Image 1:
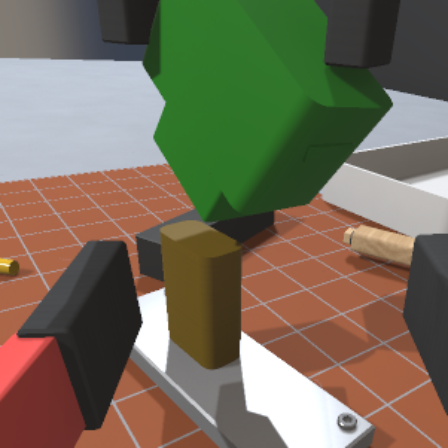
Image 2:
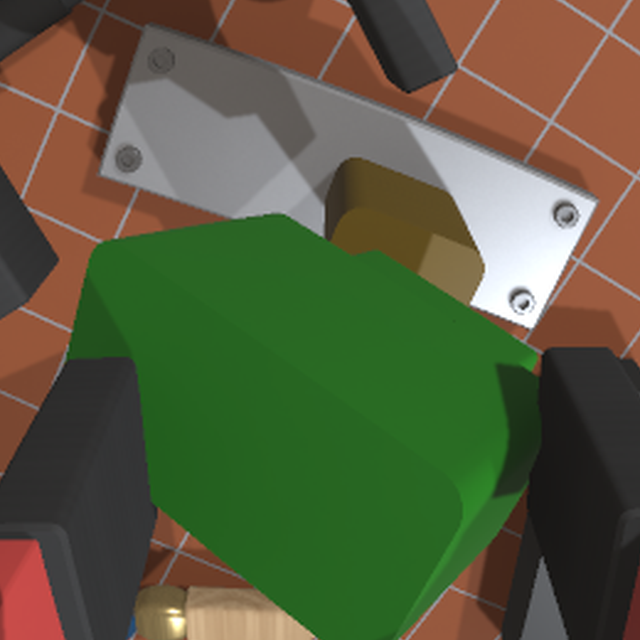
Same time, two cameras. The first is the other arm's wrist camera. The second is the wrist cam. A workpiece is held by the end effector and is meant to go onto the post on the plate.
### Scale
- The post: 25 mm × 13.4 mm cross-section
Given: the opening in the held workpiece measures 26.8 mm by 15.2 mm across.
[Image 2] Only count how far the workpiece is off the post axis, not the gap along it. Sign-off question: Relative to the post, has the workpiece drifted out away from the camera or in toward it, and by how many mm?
Out away from the camera, 8.4 mm
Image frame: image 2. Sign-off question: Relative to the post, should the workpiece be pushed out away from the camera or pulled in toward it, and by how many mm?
In toward the camera, 8.4 mm
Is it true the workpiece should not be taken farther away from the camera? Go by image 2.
Yes
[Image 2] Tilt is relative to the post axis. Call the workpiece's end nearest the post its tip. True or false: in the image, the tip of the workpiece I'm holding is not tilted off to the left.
True
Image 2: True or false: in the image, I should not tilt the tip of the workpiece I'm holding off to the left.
False
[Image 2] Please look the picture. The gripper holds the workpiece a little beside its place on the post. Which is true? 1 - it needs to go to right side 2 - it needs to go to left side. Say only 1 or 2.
2
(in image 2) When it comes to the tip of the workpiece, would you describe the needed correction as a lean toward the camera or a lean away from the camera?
Toward
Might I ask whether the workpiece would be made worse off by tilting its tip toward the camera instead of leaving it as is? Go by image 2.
No
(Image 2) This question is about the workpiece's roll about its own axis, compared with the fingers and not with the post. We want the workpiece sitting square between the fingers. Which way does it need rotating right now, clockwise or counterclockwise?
It needs rotating counterclockwise, by 26°.
